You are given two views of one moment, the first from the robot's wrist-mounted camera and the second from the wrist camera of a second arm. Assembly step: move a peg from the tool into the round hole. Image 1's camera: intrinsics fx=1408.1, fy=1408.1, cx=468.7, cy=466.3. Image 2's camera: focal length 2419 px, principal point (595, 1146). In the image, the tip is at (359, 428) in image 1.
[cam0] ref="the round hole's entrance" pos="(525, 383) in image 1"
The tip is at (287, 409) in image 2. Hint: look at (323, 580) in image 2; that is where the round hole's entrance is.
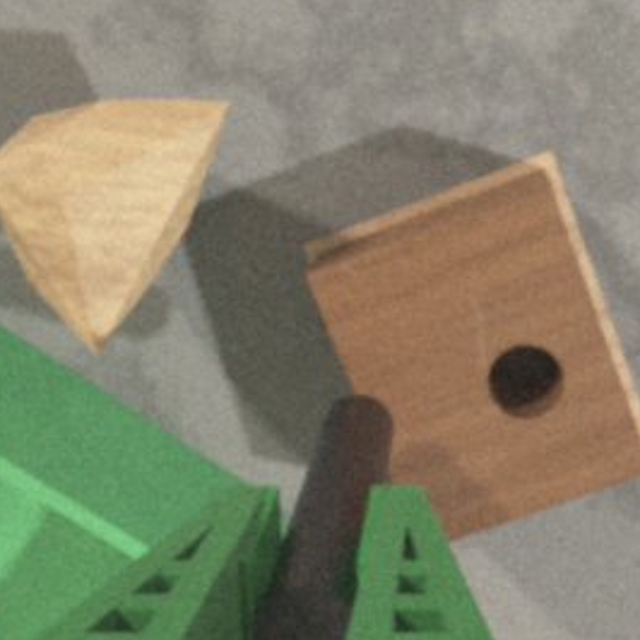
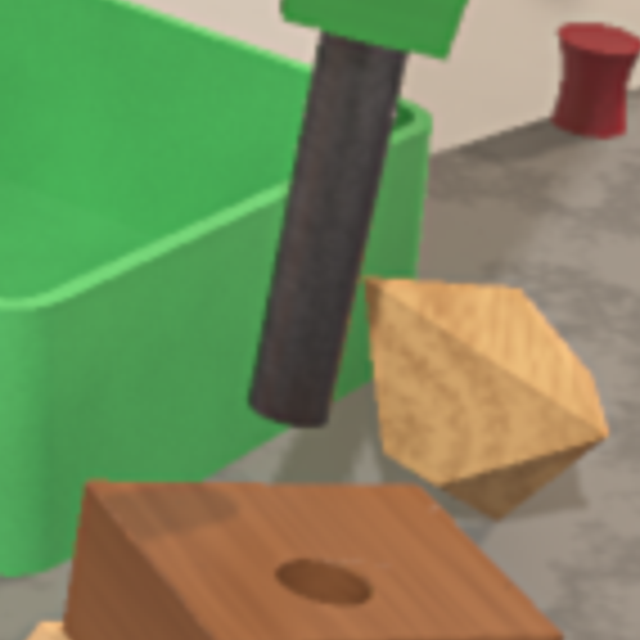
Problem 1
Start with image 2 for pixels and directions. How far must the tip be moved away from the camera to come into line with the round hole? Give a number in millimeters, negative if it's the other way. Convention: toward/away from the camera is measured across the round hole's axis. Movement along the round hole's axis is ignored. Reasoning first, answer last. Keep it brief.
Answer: Image 2: tip at (287, 409), round hole at (323, 580)
Image 1: tip at (359, 428), round hole at (525, 383)
Let g be the gap along the axis, d the offset away from image 2's camera, and s the offset to the right in image 2
s ≈ -7.9 mm
In image 2 it looks 17.6 mm out along the axis: 0.9 g + 0.43 d + 0.01 s = 17.6
In image 1 it looks -23.1 mm across the axis (right is positive): -0.94 d + 0.33 s = -23.1
Solving: g = 9.2 mm, d = 21.8 mm
So: -21.8
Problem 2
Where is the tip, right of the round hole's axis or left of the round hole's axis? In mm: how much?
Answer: left, 7.9 mm
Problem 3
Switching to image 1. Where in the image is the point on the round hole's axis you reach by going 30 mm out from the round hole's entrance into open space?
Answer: (534, 447)
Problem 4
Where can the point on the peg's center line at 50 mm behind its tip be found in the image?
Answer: (322, 571)
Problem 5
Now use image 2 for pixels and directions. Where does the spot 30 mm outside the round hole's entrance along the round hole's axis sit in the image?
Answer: (382, 320)
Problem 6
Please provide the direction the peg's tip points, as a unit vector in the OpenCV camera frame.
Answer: [-0.27, 0.76, 0.59]
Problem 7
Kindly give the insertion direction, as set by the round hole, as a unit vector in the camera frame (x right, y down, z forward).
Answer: [-0.27, 0.76, 0.59]
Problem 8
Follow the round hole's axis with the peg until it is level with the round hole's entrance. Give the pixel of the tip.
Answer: (272, 484)
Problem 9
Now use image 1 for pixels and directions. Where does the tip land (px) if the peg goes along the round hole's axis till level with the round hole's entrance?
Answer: (364, 409)
